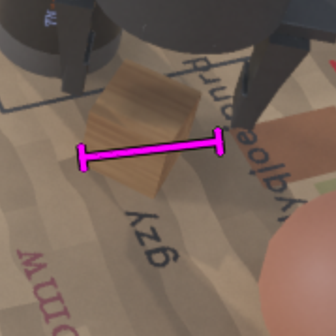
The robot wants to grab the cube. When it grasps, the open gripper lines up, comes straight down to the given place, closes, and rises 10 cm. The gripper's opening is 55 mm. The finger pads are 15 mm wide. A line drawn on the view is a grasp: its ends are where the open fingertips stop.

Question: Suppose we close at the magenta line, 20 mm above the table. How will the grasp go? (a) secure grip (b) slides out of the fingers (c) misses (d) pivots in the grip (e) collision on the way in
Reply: b
